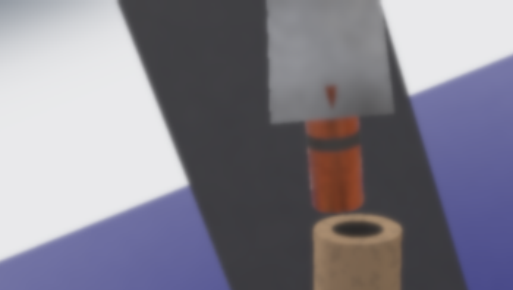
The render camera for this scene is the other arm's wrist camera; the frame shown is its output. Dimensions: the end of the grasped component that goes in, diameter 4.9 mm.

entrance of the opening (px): (357, 229)
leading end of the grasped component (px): (338, 203)
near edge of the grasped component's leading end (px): (337, 213)
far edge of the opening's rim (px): (357, 220)
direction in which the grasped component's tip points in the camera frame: [0.06, 0.88, 0.48]
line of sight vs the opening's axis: 70°
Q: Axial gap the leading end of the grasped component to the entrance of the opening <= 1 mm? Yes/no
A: no
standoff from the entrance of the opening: 4 mm
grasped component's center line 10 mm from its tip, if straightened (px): (338, 99)
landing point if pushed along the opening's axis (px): (337, 244)
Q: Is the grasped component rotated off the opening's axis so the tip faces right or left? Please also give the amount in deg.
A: 4° right
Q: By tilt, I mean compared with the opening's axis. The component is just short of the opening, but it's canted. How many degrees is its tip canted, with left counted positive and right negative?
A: -4°
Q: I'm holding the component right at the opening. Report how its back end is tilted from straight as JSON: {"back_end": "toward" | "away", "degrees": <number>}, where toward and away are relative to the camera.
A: {"back_end": "toward", "degrees": 3}
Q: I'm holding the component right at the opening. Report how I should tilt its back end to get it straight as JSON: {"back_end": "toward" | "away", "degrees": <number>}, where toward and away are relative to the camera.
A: {"back_end": "away", "degrees": 3}
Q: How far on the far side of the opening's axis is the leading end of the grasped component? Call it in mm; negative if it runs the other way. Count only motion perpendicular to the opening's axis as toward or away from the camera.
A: -4
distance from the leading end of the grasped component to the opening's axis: 5 mm
